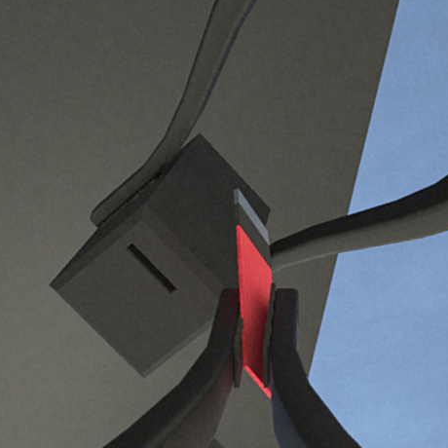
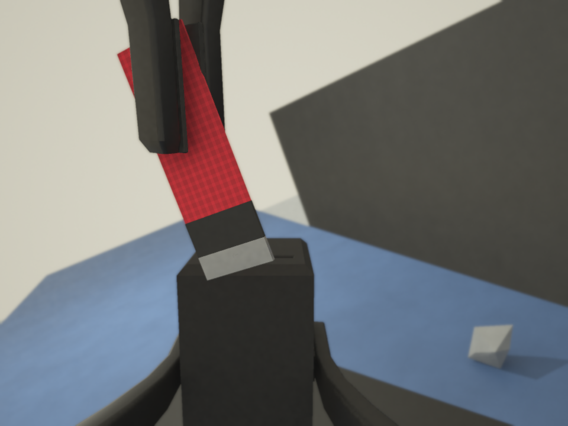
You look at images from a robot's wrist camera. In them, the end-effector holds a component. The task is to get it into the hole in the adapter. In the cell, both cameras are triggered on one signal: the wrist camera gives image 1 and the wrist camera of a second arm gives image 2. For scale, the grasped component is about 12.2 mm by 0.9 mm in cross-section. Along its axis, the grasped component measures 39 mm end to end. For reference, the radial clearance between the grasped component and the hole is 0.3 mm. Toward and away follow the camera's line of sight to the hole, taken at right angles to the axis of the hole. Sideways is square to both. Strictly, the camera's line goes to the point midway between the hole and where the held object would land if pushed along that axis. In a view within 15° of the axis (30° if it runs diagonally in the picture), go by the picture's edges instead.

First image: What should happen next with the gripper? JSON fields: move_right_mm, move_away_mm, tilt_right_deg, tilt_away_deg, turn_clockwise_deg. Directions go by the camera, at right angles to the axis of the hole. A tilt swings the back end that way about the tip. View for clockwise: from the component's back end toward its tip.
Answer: {"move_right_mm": -12.2, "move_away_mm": 23.2, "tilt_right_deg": -18, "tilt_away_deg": -11, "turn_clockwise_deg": -16}
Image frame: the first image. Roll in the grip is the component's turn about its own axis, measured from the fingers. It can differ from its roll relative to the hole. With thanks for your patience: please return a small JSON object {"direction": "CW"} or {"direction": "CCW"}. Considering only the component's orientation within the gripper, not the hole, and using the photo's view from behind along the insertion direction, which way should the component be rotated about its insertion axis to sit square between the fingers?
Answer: {"direction": "CW"}
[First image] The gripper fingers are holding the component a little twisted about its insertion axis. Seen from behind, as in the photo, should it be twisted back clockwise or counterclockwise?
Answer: Clockwise
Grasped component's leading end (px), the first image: (251, 211)
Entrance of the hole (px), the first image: (151, 268)
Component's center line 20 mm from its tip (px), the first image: (257, 291)
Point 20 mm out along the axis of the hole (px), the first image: (117, 323)
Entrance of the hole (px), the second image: (264, 256)
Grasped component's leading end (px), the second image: (240, 269)
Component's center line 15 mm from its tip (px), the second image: (205, 182)
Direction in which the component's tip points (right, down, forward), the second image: [0.35, 0.93, 0.10]
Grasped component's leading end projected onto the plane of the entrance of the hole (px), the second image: (240, 299)
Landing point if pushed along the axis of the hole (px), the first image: (255, 200)
